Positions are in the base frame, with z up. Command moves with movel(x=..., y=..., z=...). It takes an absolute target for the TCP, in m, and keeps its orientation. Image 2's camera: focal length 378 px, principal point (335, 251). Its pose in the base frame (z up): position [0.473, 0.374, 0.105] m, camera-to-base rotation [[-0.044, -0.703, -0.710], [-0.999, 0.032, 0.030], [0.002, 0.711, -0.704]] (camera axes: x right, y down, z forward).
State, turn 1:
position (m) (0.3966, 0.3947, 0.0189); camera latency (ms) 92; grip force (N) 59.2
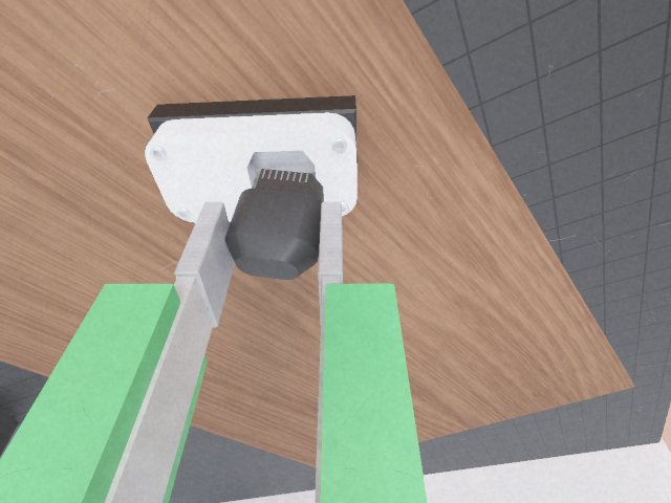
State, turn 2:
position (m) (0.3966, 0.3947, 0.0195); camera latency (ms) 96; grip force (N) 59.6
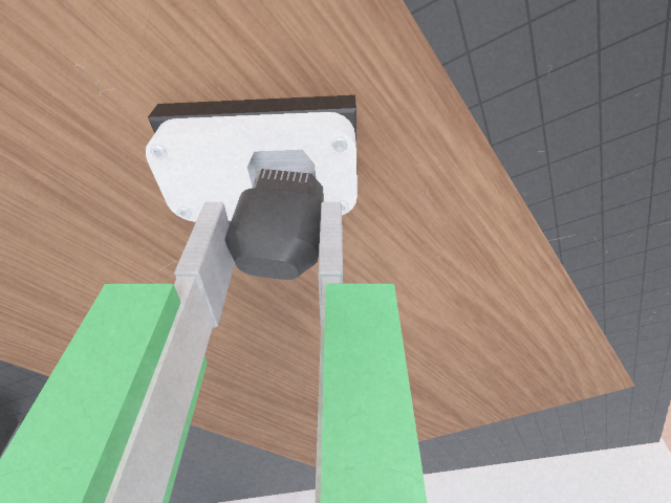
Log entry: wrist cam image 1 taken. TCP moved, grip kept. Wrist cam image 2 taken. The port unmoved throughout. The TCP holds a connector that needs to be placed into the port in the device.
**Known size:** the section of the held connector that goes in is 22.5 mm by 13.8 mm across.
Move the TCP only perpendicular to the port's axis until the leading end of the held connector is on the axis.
movel(x=0.3964, y=0.3983, z=0.0195)
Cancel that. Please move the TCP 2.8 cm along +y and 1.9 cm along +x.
movel(x=0.4156, y=0.4227, z=0.0195)
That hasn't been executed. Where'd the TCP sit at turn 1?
(0.3966, 0.3947, 0.0189)
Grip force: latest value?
59.6 N
